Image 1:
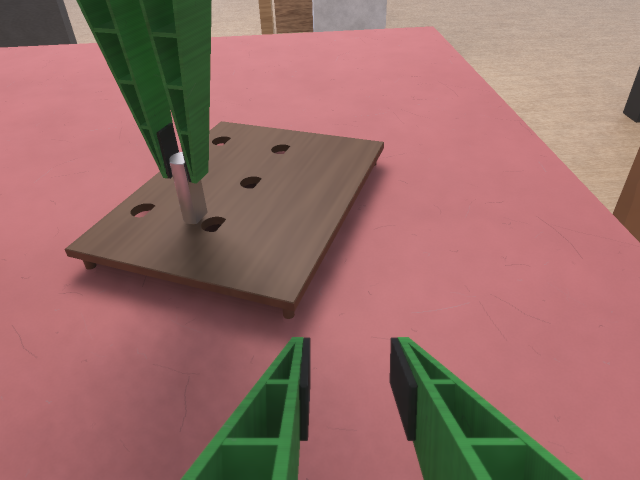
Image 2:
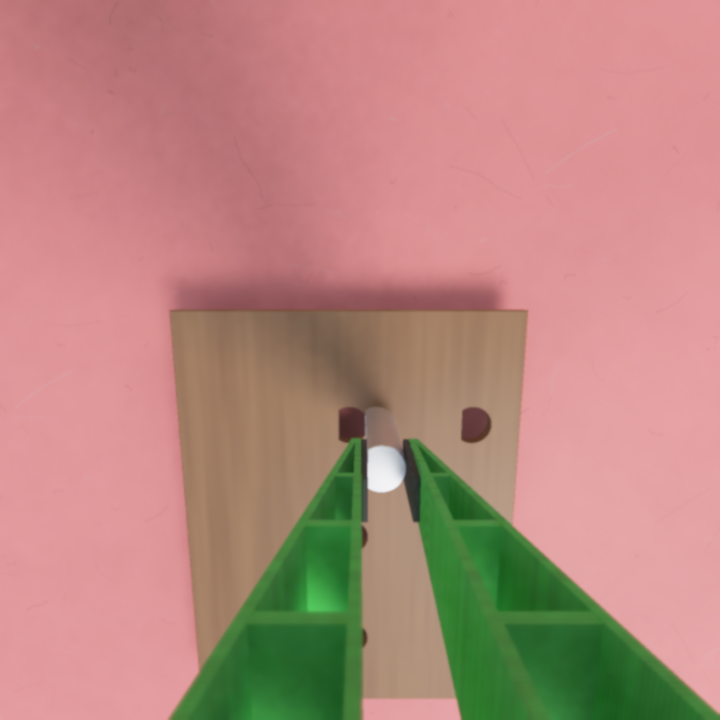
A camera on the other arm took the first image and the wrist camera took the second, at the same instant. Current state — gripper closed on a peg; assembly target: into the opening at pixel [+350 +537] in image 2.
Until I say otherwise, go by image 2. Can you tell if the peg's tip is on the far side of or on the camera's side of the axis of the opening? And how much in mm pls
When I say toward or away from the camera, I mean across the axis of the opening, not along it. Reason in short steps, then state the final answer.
Image 2: tip at [376, 424], opening at [350, 537]
Image 1: tip at [196, 217], opening at [251, 182]
Let g be the gap along the axis, d the offset away from image 2's camera, and s the offset to the right in image 2
s ≈ 9.5 mm
In image 2 it looks -33.9 mm out along the axis: 0.56 g + 0.83 d - 0.05 s = -33.9
In image 1 it looks -13.6 mm out along the axis: 0.87 g + 0.44 d + 0.24 s = -13.6
Solving: g = 3.2 mm, d = -42.4 mm
Answer: Camera's side, 42.4 mm
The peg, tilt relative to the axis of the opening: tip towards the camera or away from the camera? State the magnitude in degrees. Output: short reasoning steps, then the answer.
Tip at [376, 424]
30 mm back along its center line: [381, 465]
If it were straight, that would be at [381, 464]
The difference has a component of 0.9 px away from the camera
At about 3.7 px/mm, that's 0.9 / 3.7 = 0.2 mm
Its tail end leans asin(0.2 / 30) = 0° that way
Answer: 0 degrees
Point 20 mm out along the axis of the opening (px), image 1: [247, 149]
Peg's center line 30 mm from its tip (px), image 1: [184, 162]
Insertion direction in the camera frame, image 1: [0.03, 0.79, 0.61]
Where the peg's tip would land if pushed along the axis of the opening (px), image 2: [375, 421]
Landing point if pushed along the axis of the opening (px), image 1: [197, 222]
